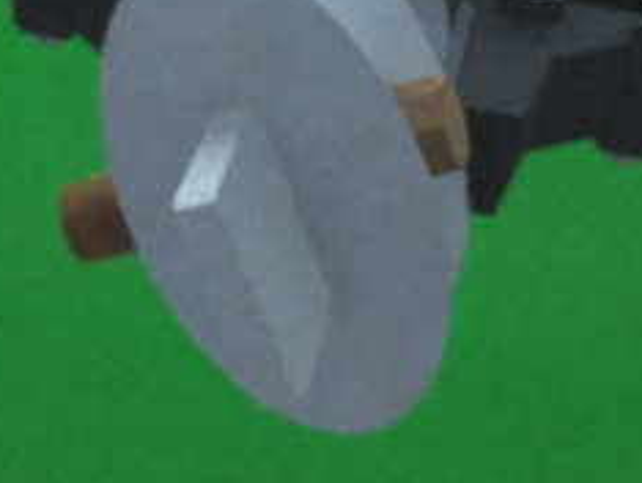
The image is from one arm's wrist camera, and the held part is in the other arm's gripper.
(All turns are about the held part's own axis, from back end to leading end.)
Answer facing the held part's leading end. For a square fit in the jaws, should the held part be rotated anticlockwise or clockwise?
clockwise
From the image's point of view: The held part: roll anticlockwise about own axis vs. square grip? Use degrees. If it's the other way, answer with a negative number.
30
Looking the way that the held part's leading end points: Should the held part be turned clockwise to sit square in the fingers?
no
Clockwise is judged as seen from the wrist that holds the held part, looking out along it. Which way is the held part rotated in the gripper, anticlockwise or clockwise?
clockwise
